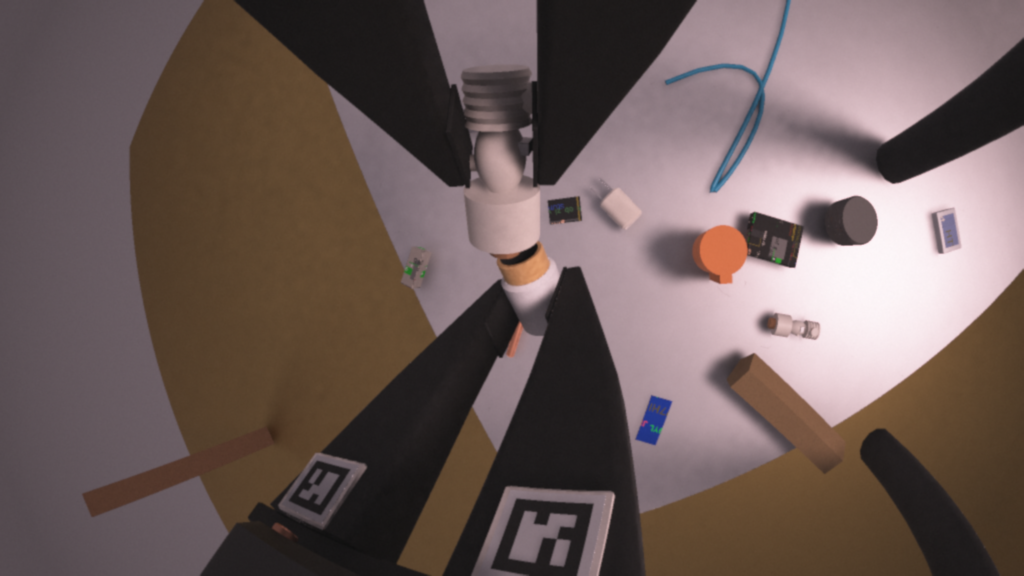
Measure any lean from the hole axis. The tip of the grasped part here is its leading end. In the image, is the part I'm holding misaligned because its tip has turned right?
No
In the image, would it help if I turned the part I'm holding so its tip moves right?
Yes
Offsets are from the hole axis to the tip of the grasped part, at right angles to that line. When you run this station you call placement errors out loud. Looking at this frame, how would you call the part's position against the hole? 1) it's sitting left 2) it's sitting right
1
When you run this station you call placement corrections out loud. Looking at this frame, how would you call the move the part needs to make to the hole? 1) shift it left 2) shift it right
2
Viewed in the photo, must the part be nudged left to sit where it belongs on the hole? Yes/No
No
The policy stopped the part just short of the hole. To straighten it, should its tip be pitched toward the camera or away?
Its tip should be pitched toward the camera.
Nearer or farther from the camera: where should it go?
nearer
